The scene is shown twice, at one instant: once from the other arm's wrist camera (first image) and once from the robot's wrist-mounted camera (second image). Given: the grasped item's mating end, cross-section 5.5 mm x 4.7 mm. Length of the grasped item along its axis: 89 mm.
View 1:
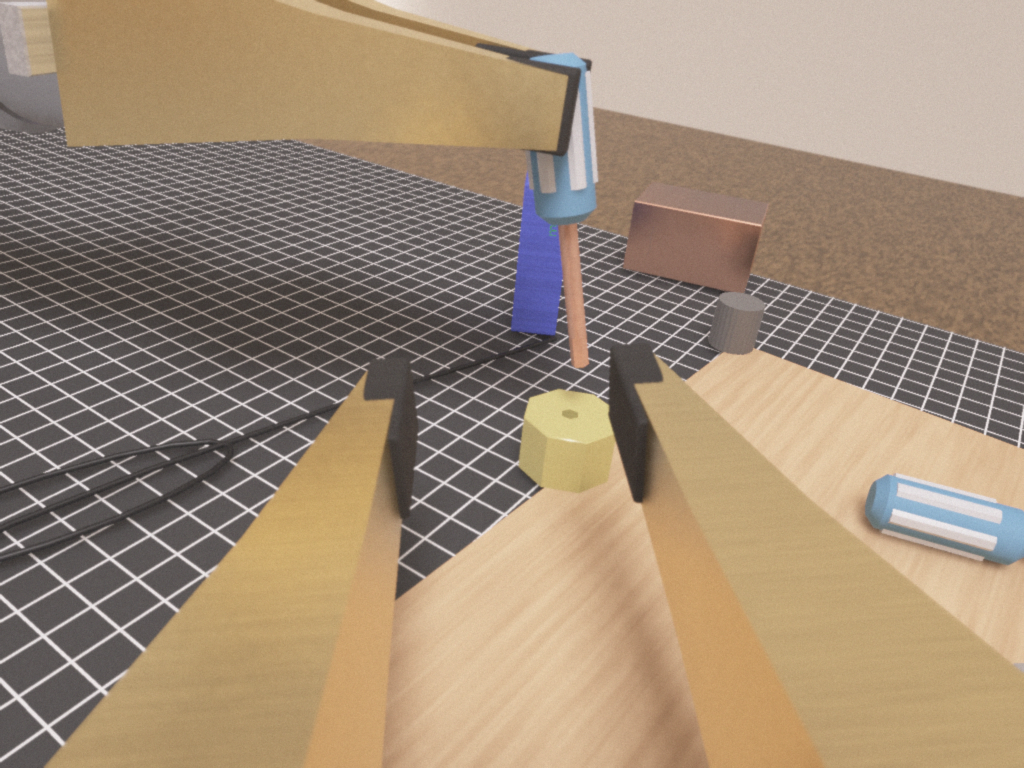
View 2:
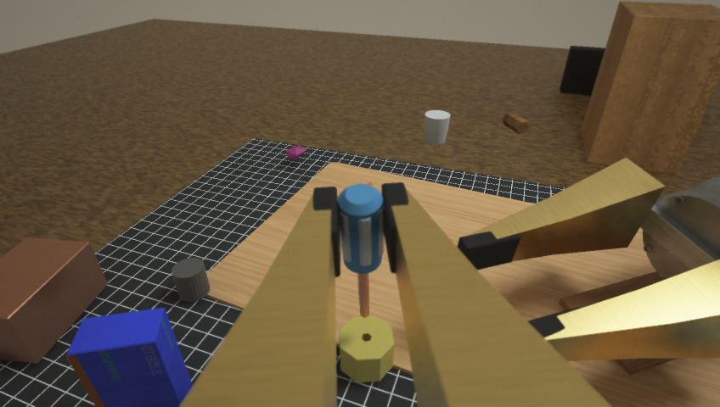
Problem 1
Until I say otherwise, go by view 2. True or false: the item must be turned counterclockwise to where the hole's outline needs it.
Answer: False

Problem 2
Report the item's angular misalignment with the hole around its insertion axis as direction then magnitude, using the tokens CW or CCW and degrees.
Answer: CCW 21

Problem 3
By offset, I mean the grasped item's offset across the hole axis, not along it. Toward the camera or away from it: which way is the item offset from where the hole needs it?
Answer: Away

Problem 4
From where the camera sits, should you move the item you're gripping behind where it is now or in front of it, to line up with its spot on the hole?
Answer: In front

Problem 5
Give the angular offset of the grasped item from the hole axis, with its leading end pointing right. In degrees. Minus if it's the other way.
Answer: 1

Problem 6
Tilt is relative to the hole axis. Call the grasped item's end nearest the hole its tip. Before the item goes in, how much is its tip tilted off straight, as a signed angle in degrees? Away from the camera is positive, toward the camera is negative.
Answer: +13°

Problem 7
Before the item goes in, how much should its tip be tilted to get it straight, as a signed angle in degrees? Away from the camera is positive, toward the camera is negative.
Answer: -13°
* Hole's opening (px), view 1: (570, 414)
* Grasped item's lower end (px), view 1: (580, 364)
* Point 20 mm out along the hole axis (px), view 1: (578, 360)
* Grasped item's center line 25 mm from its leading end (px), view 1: (573, 289)
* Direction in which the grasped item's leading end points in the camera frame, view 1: [0.12, 0.89, 0.44]
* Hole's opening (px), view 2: (366, 337)
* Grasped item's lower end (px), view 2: (364, 313)
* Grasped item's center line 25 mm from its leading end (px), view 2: (363, 287)
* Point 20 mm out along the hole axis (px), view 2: (366, 312)
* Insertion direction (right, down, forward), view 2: [0.00, 0.84, 0.54]
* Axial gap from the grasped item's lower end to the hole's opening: 17.9 mm
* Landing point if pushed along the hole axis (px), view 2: (364, 336)
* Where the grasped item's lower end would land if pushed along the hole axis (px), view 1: (572, 412)

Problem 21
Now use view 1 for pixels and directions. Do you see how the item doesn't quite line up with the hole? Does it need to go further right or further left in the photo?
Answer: It needs to go further left.

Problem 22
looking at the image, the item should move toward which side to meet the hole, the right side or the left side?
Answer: the left side
